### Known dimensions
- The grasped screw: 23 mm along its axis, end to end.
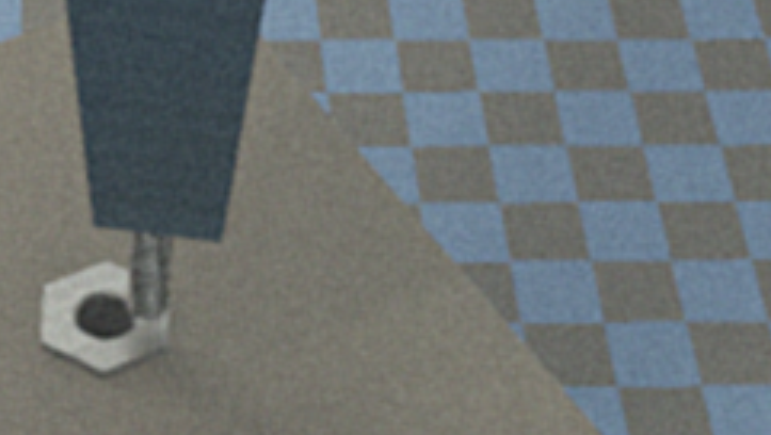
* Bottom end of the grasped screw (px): (147, 304)
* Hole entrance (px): (105, 314)
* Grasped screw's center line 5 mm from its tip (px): (149, 267)
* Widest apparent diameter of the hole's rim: 60 px
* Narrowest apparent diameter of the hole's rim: 45 px
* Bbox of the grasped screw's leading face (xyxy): [126, 288, 169, 321]
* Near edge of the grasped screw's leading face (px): (147, 321)
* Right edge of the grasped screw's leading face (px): (169, 305)
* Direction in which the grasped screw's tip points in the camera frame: [-0.03, 0.63, 0.78]
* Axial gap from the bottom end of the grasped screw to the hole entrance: 2.5 mm
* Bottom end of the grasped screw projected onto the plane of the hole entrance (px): (146, 322)
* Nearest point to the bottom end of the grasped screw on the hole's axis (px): (105, 296)
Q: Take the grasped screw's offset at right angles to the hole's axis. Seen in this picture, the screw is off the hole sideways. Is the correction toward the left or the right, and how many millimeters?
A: Toward the left, 3.9 mm
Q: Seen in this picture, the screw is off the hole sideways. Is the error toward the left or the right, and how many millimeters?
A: Toward the right, 3.9 mm
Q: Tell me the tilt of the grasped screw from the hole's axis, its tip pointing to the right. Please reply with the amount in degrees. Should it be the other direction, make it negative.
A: 0
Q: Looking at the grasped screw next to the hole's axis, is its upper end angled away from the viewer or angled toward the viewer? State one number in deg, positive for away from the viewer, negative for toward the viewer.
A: 0
